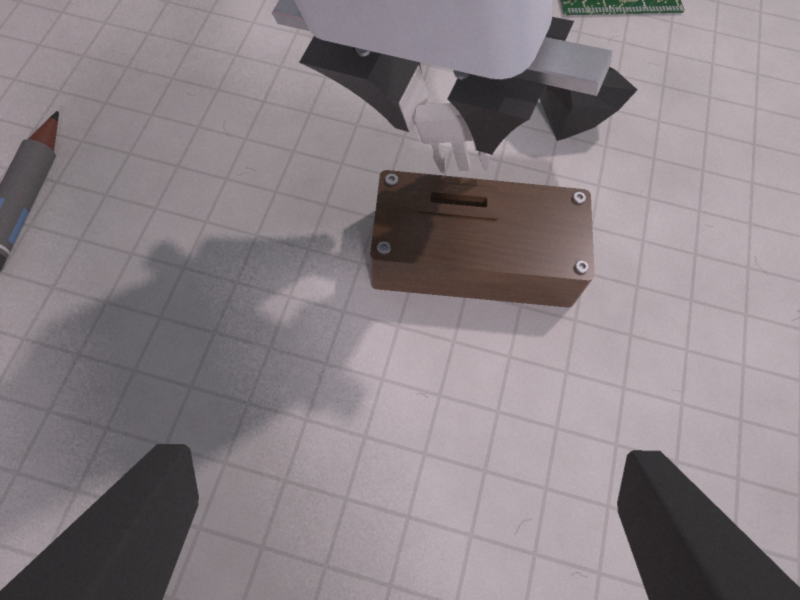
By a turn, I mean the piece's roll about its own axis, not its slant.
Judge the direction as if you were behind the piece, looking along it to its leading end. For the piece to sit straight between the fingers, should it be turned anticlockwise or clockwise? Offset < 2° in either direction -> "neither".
clockwise
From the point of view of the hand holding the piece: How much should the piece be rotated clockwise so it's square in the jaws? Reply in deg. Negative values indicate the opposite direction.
21
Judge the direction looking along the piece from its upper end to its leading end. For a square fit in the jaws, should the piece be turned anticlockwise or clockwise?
clockwise
